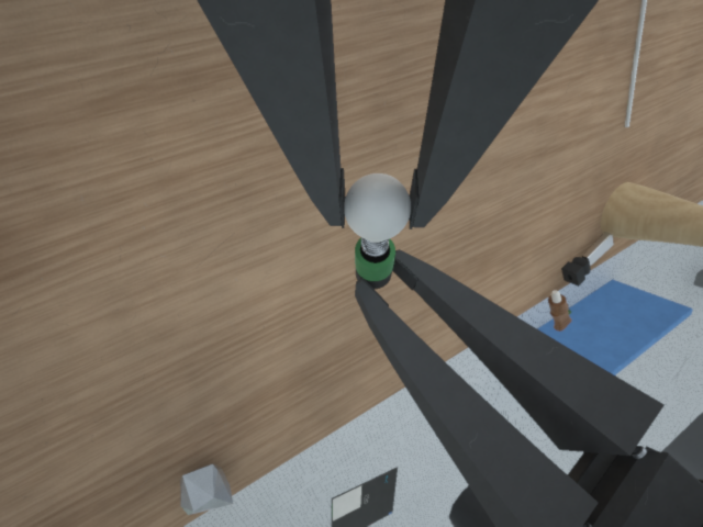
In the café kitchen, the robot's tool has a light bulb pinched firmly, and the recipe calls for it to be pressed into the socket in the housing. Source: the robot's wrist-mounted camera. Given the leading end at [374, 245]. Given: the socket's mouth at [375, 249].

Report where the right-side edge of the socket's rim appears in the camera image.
[390, 250]
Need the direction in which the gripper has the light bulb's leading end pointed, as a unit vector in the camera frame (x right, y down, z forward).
[0.03, 0.47, 0.88]
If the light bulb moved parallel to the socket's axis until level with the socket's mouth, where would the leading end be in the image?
[374, 245]
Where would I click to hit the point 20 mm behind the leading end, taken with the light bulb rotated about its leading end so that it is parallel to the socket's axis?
[376, 218]
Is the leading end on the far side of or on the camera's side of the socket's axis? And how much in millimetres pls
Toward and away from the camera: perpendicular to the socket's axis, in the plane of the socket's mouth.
2.4 mm to the far side
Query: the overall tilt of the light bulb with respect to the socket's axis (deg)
0
